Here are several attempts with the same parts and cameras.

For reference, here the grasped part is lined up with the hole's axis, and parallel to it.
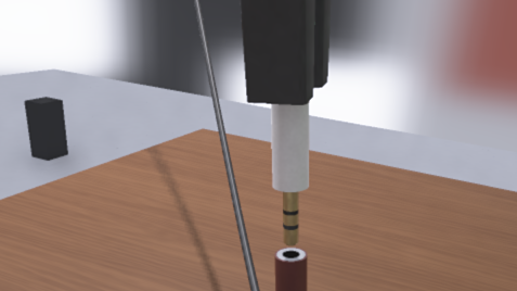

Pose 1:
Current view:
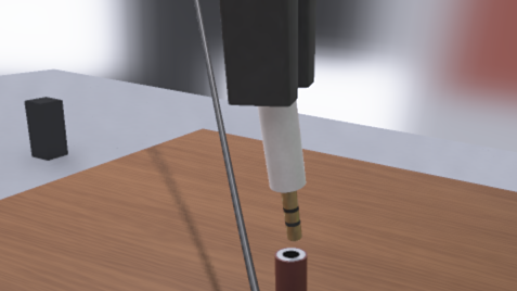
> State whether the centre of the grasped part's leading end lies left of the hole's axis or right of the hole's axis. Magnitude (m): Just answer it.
right, 0.001 m
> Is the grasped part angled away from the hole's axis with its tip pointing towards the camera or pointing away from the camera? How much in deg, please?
away, 7°
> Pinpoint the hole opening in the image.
(291, 254)

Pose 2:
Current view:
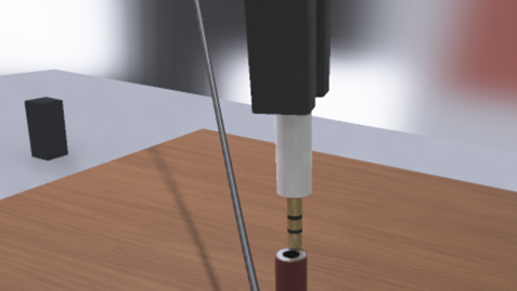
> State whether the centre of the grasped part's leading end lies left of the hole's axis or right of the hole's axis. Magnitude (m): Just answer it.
right, 0.001 m
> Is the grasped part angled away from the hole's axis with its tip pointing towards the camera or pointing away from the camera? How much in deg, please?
0°
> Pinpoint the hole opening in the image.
(291, 254)

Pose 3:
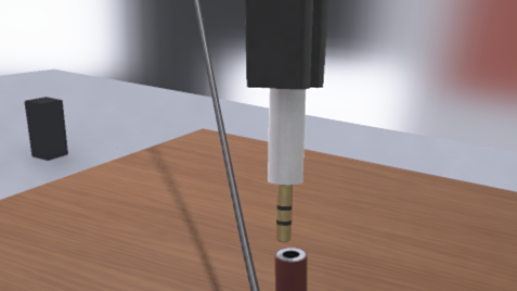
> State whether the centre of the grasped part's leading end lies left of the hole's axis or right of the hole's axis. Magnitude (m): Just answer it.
left, 0.002 m
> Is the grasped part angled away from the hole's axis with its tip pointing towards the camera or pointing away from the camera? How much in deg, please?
towards, 9°
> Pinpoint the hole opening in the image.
(291, 254)

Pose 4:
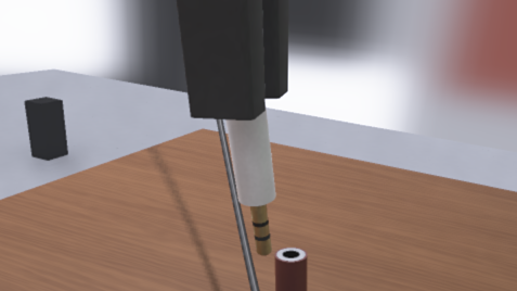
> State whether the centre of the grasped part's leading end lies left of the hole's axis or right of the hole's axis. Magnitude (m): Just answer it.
left, 0.006 m
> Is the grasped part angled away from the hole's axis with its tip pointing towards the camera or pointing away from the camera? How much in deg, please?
away, 7°
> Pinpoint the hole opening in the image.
(291, 254)

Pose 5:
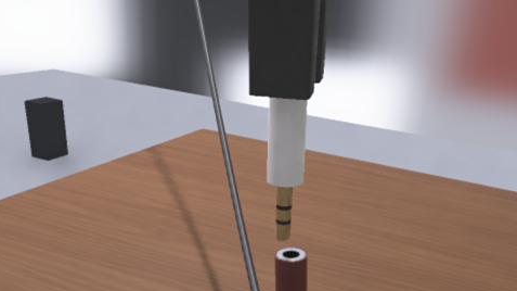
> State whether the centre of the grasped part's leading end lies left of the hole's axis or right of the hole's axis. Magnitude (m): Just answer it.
left, 0.002 m
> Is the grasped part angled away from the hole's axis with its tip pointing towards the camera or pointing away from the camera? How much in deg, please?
0°
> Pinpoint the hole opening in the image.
(291, 254)

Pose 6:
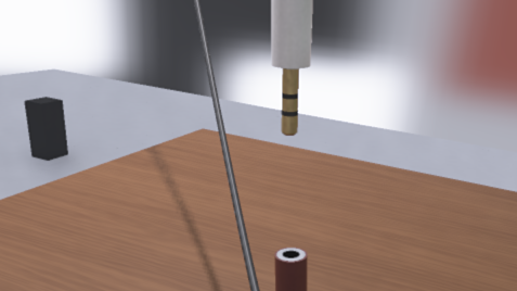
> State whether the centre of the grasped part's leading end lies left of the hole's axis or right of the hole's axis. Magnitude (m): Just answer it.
0.000 m
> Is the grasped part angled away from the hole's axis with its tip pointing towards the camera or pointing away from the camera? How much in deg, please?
away, 1°
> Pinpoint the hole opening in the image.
(291, 254)
